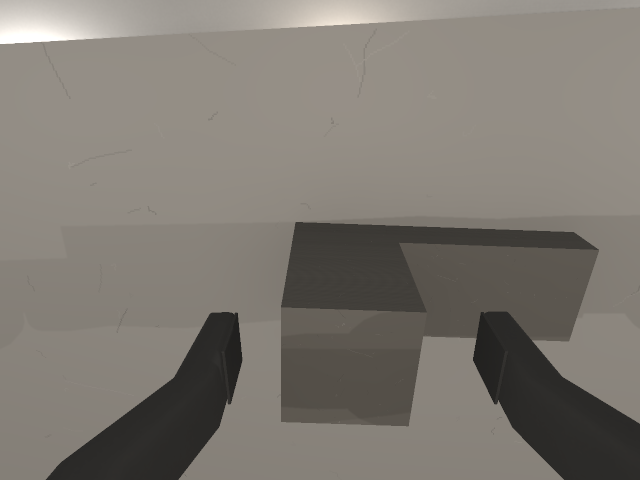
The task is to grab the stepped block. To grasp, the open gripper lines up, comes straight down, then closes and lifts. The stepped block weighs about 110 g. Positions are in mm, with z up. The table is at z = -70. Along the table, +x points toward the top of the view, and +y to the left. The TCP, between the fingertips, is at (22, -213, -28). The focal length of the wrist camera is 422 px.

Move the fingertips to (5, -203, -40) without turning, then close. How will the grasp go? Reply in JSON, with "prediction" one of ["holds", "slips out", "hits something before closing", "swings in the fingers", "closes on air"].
{"prediction": "holds"}

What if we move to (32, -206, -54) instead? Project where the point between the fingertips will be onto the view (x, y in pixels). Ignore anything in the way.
(333, 267)

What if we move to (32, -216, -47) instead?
(363, 277)

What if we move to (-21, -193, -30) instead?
(295, 431)

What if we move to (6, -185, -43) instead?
(273, 346)
